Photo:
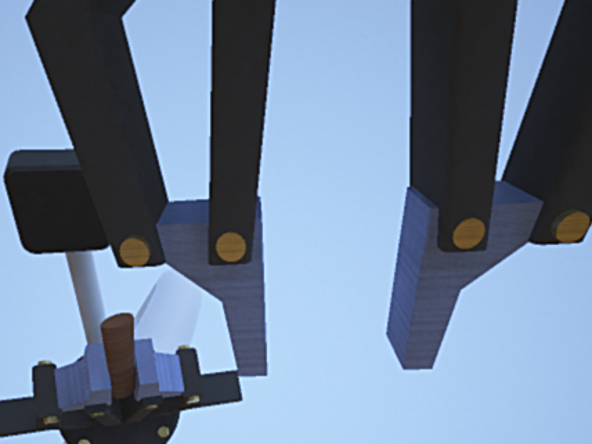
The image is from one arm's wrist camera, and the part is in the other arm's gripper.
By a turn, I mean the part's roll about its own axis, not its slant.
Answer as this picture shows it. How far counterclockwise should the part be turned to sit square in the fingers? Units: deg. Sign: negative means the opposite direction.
-17
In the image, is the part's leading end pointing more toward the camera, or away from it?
toward
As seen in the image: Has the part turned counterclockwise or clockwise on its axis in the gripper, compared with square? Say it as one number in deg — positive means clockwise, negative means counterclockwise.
-17
